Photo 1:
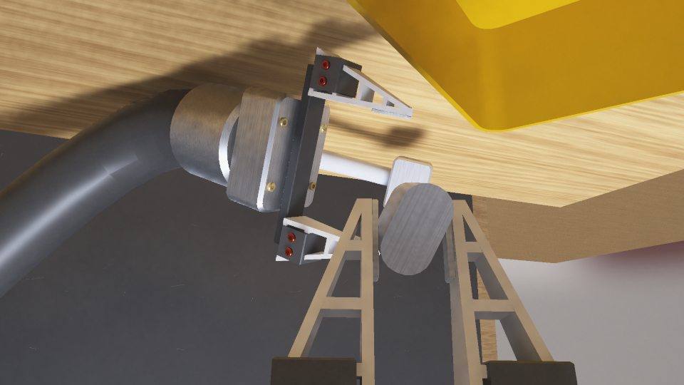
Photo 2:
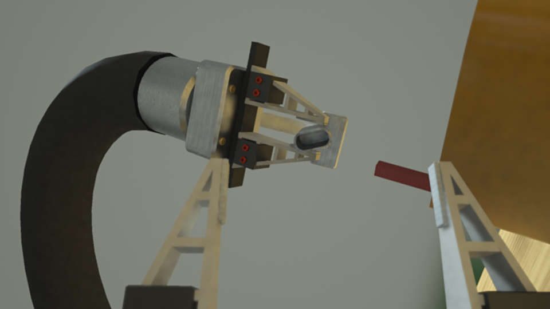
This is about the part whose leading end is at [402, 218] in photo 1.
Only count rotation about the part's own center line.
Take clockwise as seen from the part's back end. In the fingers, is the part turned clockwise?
yes
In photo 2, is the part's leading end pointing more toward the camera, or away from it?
toward
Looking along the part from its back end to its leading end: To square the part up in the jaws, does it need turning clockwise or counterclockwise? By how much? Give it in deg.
counterclockwise, 26 degrees
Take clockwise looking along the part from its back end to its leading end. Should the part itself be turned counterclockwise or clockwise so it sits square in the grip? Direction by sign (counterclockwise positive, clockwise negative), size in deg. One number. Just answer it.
26
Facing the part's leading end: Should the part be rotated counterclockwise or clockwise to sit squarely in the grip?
clockwise
